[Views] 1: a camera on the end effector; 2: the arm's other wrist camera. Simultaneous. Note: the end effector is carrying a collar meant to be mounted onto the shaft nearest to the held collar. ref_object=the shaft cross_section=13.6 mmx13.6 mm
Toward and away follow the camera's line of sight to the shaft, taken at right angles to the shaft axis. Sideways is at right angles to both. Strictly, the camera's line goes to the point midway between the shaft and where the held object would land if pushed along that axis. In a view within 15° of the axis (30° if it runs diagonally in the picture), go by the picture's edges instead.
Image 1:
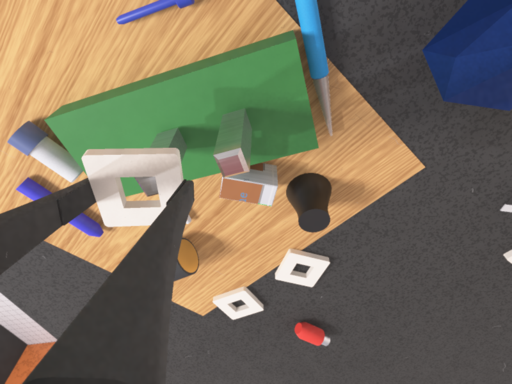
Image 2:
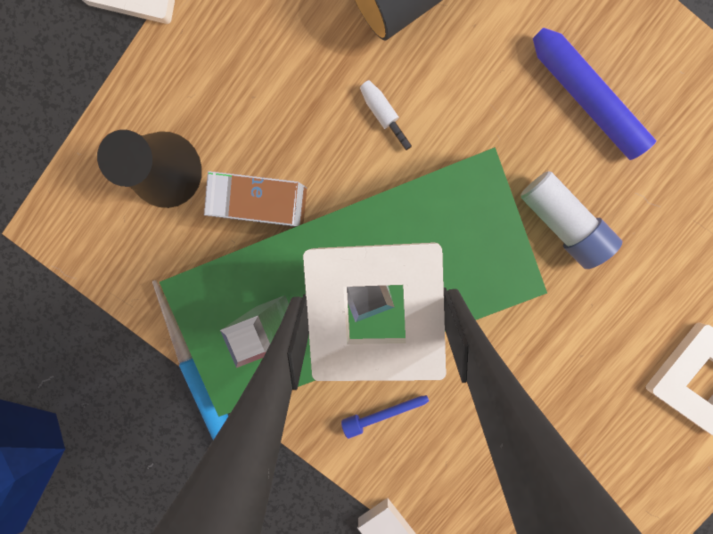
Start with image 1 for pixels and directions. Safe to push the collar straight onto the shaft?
Not yet. Tilt the collar's rear end 4 degrees left and 4 degrees away from the camera, pivoting on its leading end. Turn it 19 degrees counterclockwise, as seen from its rear end. Move the collar 4 mm right and 2 mm away from the camera. Then slide it straight on.
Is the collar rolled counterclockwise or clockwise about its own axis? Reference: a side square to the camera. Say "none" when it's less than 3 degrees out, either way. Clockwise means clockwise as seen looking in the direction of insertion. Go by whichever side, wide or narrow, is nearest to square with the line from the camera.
counterclockwise
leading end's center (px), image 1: (141, 185)
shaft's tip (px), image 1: (151, 186)
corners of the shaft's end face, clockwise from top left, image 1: (137, 180), (155, 176), (164, 191), (147, 195)
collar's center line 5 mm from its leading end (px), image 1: (139, 191)
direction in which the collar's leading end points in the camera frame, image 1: [-0.09, -0.60, 0.80]
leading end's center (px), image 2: (376, 310)
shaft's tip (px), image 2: (367, 296)
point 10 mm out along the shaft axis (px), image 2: (366, 301)
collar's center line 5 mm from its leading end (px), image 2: (374, 314)
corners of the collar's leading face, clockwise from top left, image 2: (307, 248), (440, 242), (444, 373), (316, 374)
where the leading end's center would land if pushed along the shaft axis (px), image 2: (376, 307)
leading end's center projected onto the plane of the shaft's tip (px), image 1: (144, 179)
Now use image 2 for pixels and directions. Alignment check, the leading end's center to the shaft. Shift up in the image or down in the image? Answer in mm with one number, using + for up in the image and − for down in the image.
4
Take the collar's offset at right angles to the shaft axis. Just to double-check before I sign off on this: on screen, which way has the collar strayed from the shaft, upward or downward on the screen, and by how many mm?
Downward, 4 mm
